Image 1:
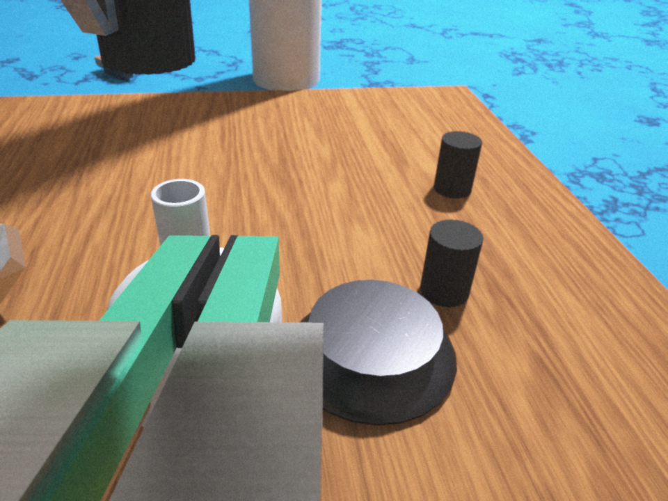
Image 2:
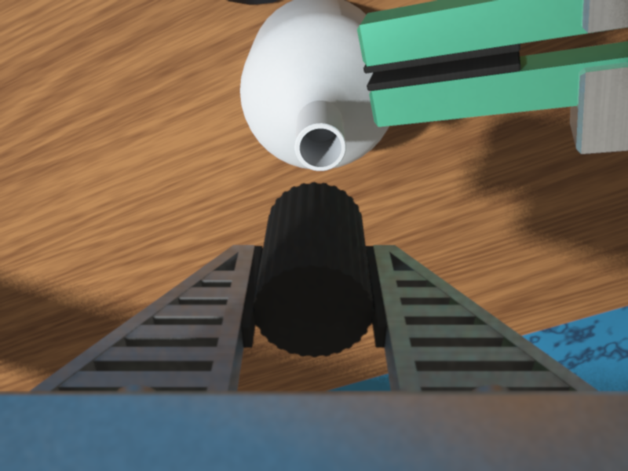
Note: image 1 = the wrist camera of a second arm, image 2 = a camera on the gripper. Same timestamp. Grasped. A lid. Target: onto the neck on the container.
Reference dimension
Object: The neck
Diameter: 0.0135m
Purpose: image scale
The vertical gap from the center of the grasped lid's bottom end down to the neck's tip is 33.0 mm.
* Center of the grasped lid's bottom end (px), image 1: [149, 59]
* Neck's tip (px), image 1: [177, 191]
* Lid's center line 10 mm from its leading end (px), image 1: [142, 11]
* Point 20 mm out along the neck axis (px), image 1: [166, 118]
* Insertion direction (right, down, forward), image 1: [-0.04, 0.80, 0.60]
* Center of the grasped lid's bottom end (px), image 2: [315, 224]
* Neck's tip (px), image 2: [320, 148]
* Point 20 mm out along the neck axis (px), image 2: [321, 184]
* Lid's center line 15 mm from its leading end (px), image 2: [314, 266]
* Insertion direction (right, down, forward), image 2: [0.00, -0.55, 0.83]
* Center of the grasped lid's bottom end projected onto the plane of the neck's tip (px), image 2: [315, 157]
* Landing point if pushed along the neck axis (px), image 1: [170, 187]

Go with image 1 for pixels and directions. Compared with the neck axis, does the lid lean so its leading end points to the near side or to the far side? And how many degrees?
0°

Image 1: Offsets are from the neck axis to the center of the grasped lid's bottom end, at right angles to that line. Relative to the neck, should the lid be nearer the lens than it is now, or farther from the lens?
Nearer

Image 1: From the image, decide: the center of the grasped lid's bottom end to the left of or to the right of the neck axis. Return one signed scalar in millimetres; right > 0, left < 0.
-1.6

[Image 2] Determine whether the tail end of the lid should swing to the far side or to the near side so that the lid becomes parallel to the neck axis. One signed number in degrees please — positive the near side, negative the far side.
-1
